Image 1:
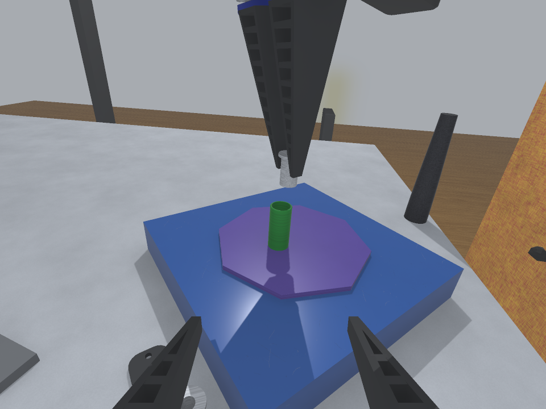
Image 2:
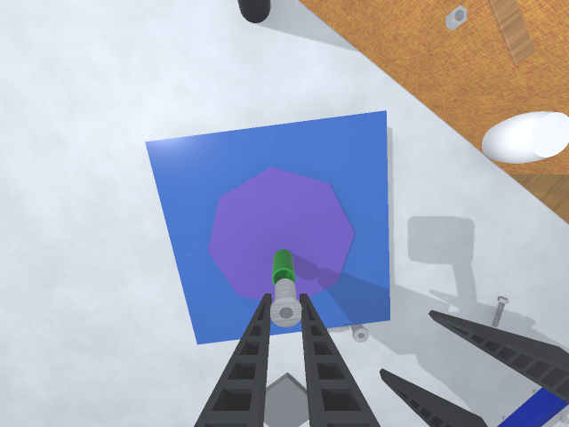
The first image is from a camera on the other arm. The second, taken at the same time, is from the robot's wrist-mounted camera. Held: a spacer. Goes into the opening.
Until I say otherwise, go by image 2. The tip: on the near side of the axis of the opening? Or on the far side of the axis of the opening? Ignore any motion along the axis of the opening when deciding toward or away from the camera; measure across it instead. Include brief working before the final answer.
Image 2: tip at (285, 287), opening at (283, 279)
Image 1: tip at (288, 184), opening at (281, 205)
Let g be the gap along the axis, d the offset away from image 2's camera, and s the offset to the right in image 2
s ≈ 0.6 mm
In image 2 it looks 5.1 mm out along the axis: 0.5 g + 0.87 d = 5.1
In image 1 it looks 16.6 mm out along the axis: 0.89 g - 0.26 d - 0.39 s = 16.6
Solving: g = 17.7 mm, d = -4.3 mm
Answer: Near side
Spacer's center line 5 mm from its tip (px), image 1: (288, 178)
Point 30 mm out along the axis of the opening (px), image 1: (284, 169)
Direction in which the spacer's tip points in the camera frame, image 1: [-0.06, 0.89, 0.46]
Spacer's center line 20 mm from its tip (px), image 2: (286, 308)
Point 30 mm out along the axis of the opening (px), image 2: (284, 305)
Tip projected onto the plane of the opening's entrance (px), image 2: (284, 273)
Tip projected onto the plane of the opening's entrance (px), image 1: (286, 205)
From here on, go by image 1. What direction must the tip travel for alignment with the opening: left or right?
Left
